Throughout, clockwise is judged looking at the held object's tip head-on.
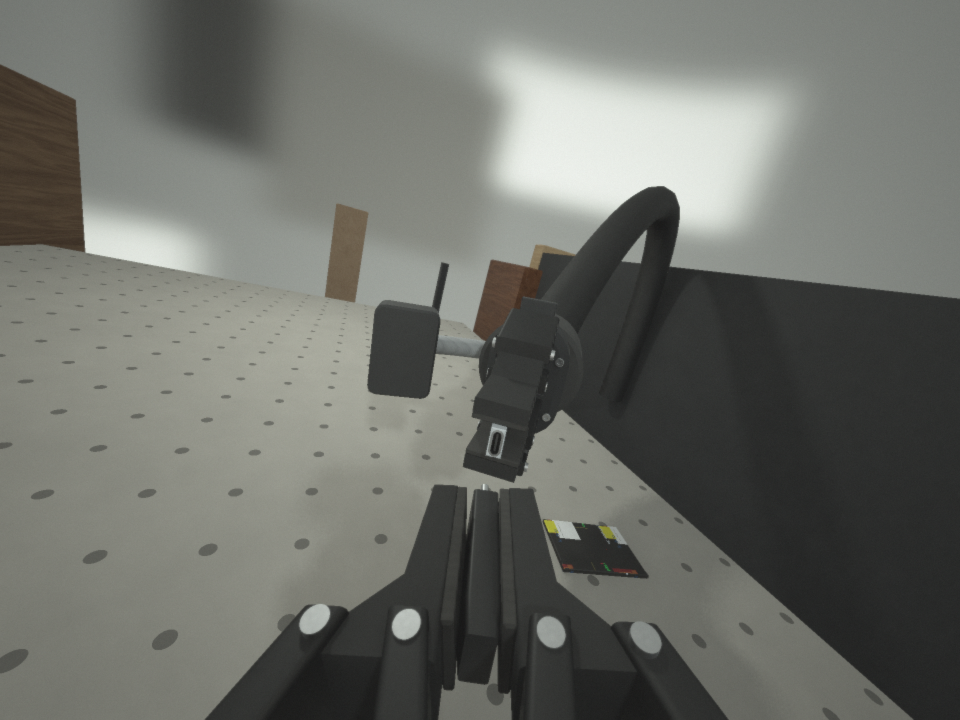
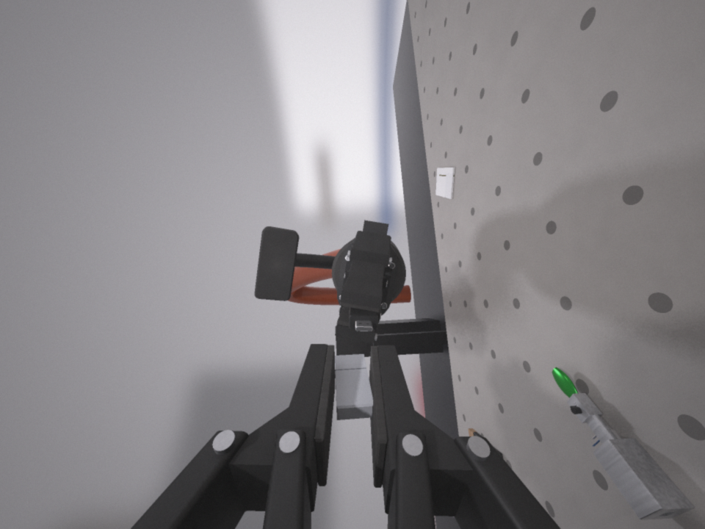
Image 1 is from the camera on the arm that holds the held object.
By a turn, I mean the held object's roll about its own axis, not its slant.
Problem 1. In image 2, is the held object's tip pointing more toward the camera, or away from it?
Toward
